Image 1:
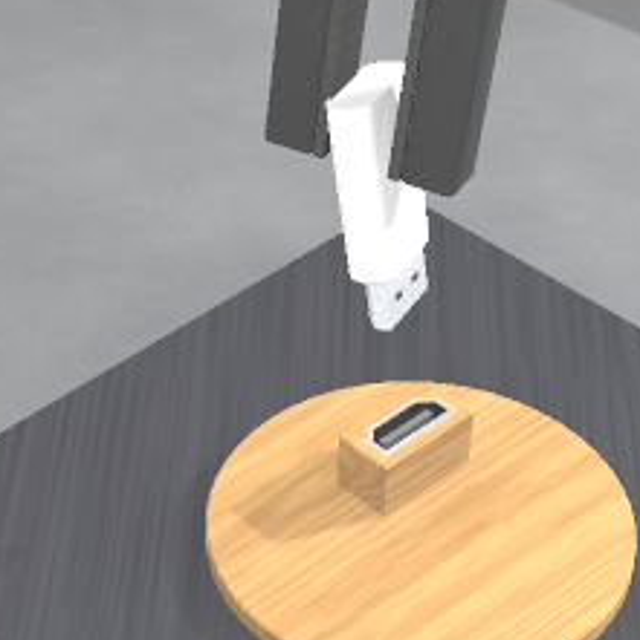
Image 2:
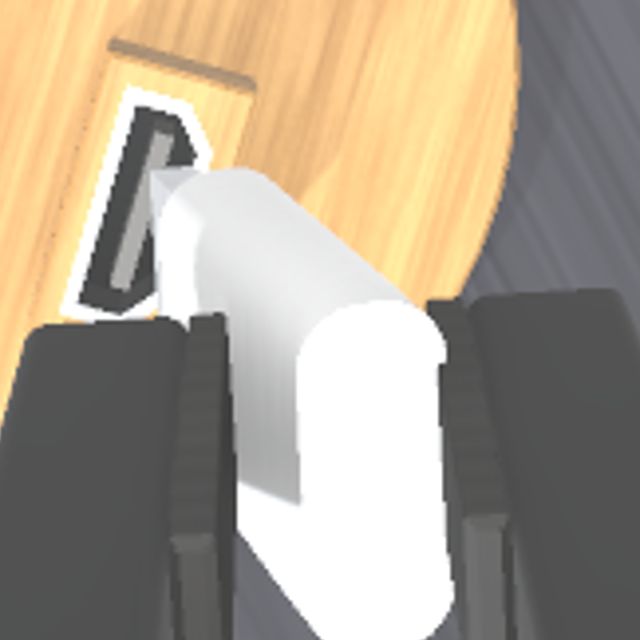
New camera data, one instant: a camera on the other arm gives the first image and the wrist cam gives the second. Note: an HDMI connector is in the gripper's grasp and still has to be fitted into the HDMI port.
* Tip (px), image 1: [396, 308]
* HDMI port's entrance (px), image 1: [406, 423]
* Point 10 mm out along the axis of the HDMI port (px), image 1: [409, 378]
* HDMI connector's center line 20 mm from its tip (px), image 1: [381, 195]
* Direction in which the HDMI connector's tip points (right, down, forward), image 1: [0.22, 0.83, 0.51]
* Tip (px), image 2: [190, 276]
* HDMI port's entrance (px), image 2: [141, 213]
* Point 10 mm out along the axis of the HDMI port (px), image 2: [140, 236]
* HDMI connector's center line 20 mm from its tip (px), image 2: [276, 370]
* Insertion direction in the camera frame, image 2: [-0.09, -0.05, 0.99]
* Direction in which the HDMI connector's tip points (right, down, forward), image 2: [-0.31, -0.14, 0.94]
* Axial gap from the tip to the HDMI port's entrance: 23.0 mm
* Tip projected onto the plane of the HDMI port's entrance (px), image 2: [187, 219]
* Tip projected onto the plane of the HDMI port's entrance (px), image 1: [390, 415]
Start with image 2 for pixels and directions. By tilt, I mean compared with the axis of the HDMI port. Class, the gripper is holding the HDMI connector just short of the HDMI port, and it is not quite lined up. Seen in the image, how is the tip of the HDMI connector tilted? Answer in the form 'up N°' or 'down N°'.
up 5°
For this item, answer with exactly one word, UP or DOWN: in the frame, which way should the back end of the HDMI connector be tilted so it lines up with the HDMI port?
UP
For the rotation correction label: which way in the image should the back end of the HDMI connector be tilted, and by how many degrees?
Left, 13°
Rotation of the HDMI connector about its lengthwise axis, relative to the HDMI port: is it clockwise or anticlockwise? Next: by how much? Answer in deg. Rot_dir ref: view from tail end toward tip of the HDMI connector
Anticlockwise, 20°
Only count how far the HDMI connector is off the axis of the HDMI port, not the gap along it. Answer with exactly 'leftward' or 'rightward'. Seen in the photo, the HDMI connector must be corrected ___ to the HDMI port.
leftward
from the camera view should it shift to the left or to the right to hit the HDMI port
to the left
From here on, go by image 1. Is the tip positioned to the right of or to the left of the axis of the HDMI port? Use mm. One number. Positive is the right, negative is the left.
-2.7
